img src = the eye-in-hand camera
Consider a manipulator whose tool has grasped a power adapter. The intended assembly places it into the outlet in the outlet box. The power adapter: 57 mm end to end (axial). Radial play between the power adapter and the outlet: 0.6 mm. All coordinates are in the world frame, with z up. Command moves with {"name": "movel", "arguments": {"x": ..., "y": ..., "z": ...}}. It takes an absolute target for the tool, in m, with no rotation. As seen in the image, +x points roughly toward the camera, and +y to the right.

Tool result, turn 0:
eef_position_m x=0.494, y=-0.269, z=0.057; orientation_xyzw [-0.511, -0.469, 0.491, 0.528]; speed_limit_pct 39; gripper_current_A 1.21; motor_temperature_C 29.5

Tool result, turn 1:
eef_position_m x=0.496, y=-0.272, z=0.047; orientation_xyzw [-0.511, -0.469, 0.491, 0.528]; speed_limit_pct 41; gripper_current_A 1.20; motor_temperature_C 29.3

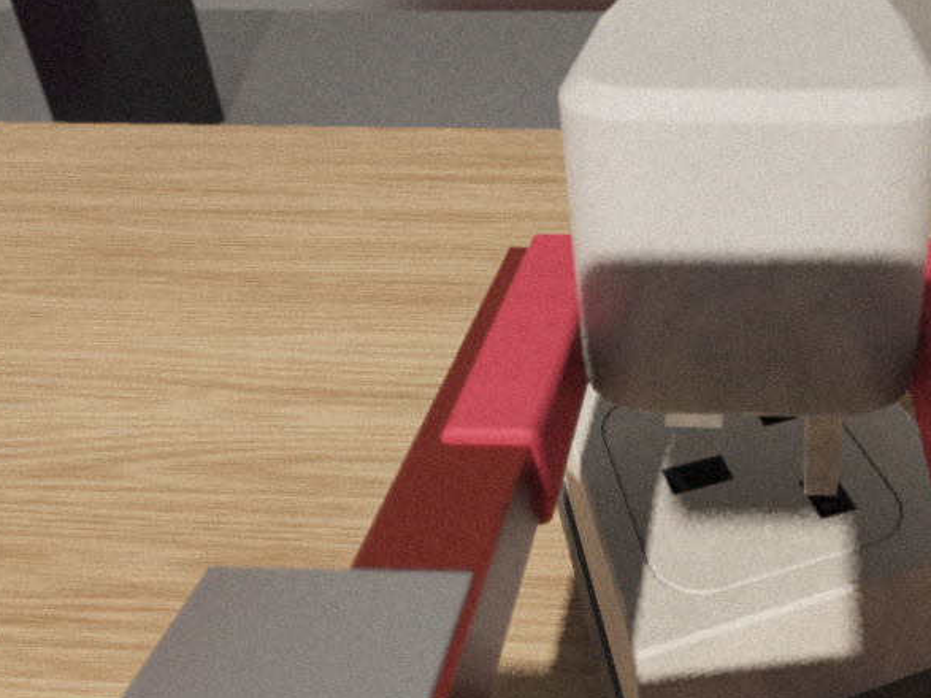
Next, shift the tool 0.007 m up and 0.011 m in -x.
{"name": "movel", "arguments": {"x": 0.485, "y": -0.272, "z": 0.054}}

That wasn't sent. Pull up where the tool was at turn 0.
x=0.494, y=-0.269, z=0.057

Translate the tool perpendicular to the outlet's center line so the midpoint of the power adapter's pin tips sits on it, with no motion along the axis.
{"name": "movel", "arguments": {"x": 0.488, "y": -0.272, "z": 0.047}}
